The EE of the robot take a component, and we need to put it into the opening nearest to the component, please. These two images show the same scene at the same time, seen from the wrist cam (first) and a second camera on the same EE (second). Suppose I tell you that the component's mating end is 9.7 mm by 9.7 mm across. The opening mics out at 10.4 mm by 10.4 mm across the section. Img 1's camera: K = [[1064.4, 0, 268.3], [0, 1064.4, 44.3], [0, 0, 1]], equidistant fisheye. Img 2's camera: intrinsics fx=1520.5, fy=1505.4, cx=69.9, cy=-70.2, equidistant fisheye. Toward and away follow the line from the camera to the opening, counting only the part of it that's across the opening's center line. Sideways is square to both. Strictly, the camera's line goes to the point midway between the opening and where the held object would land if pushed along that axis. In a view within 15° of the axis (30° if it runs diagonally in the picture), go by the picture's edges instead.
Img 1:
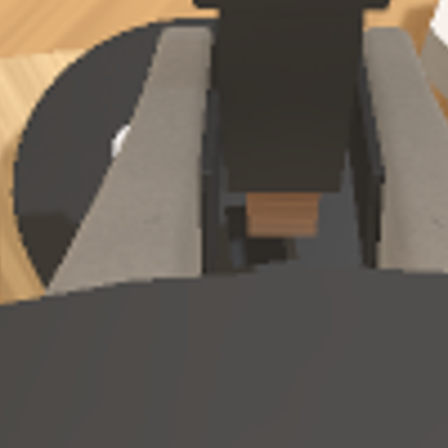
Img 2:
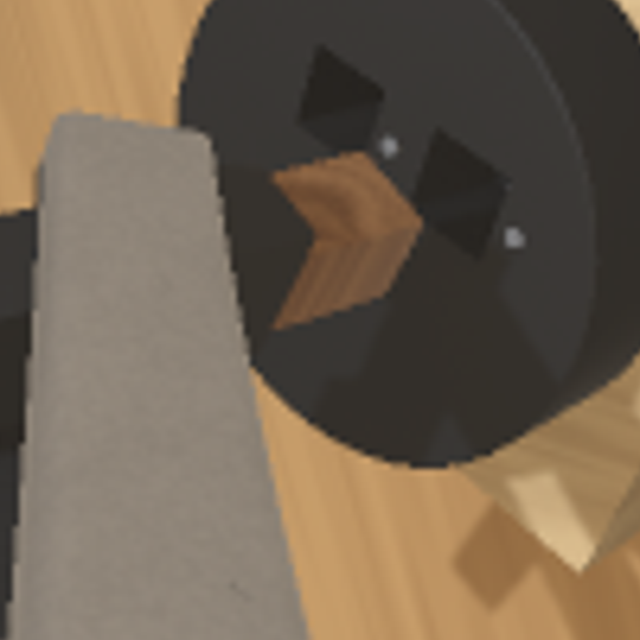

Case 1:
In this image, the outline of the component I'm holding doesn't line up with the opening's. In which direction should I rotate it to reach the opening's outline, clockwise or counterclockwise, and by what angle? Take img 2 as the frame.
Counterclockwise, 9.0°.

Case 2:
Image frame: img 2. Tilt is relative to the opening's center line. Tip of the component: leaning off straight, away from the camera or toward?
Toward

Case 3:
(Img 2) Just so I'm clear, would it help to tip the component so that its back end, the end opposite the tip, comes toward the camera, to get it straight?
Yes

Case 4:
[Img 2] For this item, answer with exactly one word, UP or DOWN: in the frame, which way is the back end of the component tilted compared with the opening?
UP

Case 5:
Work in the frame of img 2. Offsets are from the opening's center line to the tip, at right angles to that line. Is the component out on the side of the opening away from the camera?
No

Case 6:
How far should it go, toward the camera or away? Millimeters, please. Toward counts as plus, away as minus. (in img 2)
-2.7 mm
